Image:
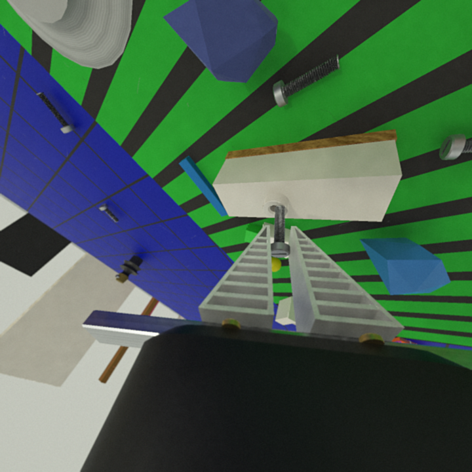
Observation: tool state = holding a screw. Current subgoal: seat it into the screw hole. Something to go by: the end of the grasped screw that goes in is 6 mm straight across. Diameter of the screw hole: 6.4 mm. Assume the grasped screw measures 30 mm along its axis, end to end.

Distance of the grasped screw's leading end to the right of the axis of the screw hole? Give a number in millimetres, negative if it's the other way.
+2.8
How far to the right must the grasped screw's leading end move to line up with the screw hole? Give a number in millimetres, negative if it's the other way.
-2.8
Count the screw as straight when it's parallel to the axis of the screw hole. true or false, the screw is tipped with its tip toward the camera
true
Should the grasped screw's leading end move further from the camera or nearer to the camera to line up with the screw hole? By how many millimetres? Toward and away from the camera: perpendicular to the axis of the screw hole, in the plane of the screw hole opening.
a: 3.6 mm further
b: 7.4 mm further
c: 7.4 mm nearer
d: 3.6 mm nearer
a
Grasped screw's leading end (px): (279, 208)
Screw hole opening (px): (274, 210)
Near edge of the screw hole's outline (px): (275, 206)
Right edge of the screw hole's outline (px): (279, 211)
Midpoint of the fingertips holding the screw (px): (278, 237)
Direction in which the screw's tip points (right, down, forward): [0.12, -0.88, 0.45]
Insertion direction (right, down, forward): [0.30, -0.82, 0.49]
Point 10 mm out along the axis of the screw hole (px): (271, 222)
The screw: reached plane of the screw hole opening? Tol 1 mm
Yes
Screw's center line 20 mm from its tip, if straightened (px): (273, 234)
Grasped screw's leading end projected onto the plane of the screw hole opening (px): (280, 207)
